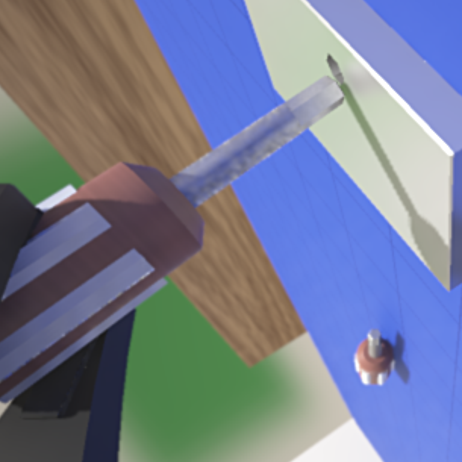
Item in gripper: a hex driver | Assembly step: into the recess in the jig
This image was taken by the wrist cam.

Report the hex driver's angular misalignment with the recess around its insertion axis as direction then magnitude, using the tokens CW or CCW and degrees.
CCW 8.1
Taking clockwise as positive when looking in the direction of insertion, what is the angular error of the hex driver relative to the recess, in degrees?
-8.1°
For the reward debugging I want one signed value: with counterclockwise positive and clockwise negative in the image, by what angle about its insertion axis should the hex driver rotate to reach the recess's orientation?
-8.1°
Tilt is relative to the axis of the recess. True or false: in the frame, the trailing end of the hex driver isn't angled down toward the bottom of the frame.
False
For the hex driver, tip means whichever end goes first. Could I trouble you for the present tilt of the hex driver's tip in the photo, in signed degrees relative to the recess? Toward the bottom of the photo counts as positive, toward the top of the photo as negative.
-8.0°
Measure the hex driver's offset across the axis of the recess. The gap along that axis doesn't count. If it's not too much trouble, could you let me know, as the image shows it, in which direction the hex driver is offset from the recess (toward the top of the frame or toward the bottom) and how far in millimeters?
Toward the bottom of the frame, 2.8 mm
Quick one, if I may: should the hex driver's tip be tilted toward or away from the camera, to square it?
Toward
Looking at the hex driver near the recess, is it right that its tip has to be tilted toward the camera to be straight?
Yes
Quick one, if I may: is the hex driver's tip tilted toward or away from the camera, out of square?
Away
